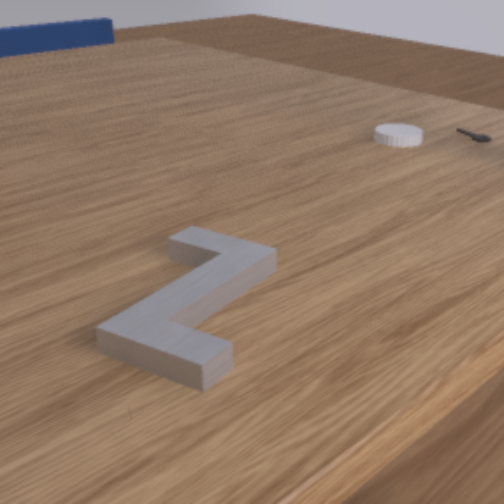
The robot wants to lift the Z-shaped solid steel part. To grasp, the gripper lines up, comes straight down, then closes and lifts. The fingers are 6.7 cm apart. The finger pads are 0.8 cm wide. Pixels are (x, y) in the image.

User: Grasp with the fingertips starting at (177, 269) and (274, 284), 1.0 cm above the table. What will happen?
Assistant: It swings in the fingers, since they grip too far from its center of mass.
